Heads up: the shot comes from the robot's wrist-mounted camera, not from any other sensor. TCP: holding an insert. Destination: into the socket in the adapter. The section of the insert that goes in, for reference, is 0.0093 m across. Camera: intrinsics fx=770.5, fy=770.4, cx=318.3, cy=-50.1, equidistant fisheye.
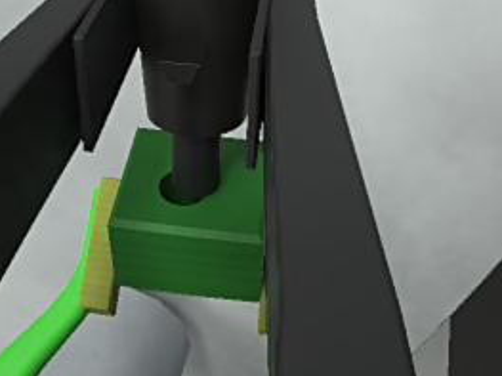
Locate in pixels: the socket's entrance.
(183, 187)
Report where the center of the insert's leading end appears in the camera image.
(196, 184)
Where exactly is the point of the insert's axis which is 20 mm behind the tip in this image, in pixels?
(197, 92)
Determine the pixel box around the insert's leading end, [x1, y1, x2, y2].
[173, 171, 219, 197]
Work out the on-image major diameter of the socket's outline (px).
51
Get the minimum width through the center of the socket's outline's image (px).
36
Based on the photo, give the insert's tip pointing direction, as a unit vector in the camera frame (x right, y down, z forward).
[-0.08, 0.96, 0.28]
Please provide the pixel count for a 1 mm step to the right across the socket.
5.2
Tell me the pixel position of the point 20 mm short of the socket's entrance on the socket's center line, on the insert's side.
(182, 109)
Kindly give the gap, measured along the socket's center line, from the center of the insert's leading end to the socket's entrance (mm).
1.2
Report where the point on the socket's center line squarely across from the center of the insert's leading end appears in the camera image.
(183, 183)
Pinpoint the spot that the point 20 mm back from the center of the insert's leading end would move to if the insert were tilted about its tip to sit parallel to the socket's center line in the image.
(195, 105)
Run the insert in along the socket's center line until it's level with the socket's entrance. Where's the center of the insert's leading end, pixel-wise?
(196, 188)
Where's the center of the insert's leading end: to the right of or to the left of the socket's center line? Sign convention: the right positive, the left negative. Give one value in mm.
2.4
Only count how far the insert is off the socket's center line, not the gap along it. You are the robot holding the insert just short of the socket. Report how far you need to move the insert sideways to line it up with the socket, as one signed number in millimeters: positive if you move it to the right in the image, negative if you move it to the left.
-2.4 mm
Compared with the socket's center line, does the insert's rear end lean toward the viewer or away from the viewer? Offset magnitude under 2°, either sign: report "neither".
Away
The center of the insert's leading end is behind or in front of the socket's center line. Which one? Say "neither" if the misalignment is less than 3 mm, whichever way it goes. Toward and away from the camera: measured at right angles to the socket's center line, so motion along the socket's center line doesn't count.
neither
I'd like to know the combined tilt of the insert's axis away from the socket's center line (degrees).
12
